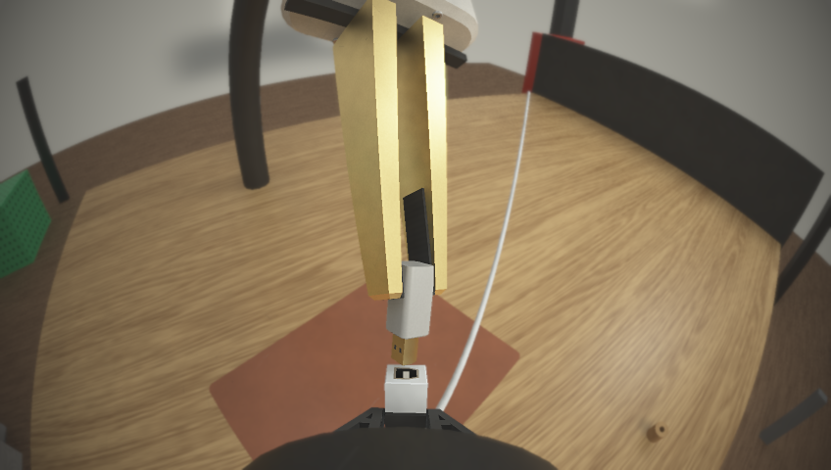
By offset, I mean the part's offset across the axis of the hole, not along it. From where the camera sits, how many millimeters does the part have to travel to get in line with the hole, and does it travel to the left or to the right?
1 mm, to the right

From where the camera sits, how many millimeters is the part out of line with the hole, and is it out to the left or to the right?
1 mm, to the left

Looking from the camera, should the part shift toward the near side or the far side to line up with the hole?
Near side

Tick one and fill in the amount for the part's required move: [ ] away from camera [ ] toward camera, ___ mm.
Toward camera, 5 mm

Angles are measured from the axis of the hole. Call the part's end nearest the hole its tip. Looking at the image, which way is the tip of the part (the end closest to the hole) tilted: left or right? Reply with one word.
left

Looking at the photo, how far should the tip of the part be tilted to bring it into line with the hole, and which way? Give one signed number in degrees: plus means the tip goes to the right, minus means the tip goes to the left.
3°

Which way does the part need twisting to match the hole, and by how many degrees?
Clockwise, 35°

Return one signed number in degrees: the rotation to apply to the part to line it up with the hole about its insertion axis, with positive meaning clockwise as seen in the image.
35

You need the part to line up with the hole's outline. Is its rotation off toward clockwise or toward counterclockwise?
It's off toward counterclockwise.
